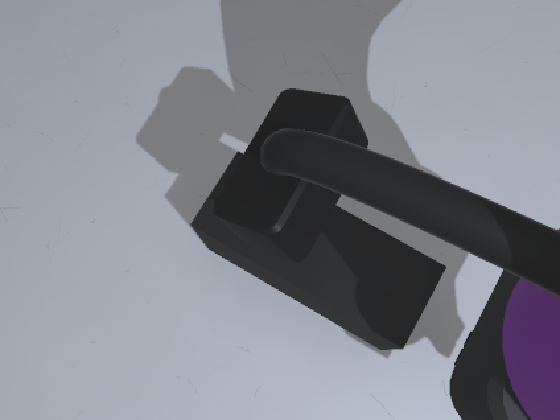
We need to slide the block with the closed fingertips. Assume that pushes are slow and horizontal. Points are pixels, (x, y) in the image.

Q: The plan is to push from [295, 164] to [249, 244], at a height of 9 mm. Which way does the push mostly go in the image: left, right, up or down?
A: down

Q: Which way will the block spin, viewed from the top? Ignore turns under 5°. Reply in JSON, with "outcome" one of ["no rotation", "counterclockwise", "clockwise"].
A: {"outcome": "counterclockwise"}
